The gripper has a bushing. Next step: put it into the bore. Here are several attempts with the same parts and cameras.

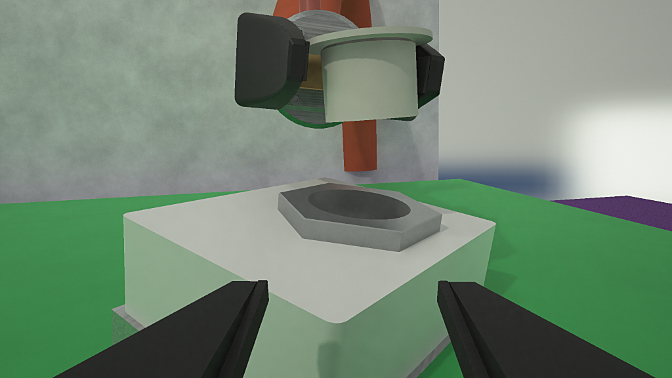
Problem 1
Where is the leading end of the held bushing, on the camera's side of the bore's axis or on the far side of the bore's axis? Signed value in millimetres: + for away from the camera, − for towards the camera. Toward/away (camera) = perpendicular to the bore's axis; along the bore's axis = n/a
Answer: +3.4
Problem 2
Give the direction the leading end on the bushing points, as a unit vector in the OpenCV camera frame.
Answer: [0.07, 0.98, 0.17]
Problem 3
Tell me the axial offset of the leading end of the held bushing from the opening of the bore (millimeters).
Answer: 31.6 mm

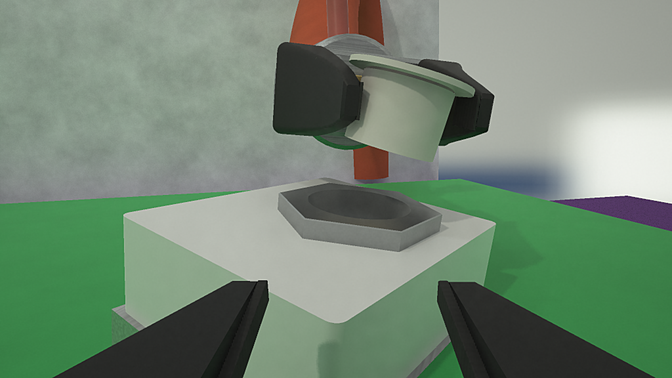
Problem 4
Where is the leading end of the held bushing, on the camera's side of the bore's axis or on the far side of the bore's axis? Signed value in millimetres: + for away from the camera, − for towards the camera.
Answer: +2.5
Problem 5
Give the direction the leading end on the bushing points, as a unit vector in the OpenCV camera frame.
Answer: [-0.28, 0.94, 0.18]
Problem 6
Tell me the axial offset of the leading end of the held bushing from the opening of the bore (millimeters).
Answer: 21.6 mm

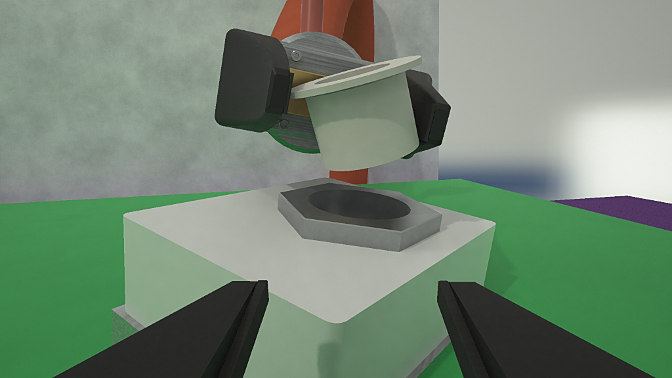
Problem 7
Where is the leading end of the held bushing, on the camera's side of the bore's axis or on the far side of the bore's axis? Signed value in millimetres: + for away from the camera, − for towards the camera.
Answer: -7.4
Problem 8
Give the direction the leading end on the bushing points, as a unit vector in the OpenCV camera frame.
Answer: [0.25, 0.92, 0.31]
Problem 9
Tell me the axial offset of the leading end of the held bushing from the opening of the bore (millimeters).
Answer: 20.5 mm

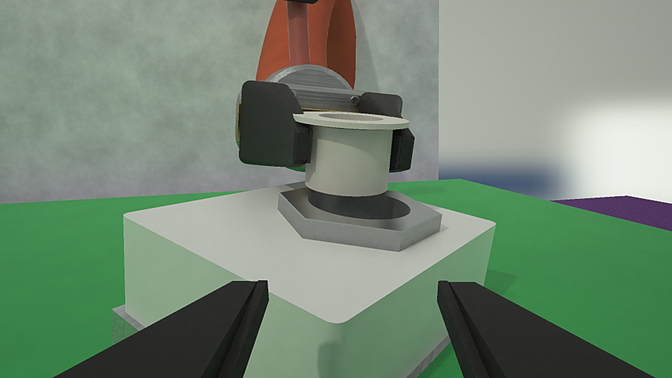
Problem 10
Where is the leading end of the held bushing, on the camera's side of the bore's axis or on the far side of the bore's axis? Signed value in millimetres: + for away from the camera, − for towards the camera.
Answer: +15.0
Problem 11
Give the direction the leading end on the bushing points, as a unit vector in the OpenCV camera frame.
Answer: [-0.06, 0.97, 0.25]
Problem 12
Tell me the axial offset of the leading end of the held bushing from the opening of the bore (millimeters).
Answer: 2.8 mm

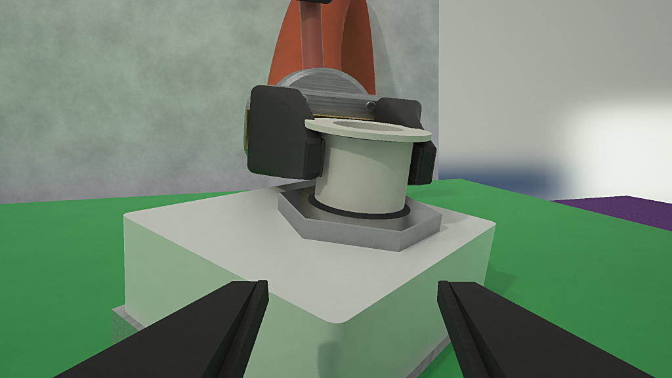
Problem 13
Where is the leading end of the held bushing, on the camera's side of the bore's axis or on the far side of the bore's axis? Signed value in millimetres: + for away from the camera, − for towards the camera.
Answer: 0.0
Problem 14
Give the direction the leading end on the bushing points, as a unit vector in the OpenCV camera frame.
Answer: [-0.10, 0.97, 0.24]
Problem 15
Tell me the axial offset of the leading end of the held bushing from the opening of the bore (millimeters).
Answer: 1.3 mm
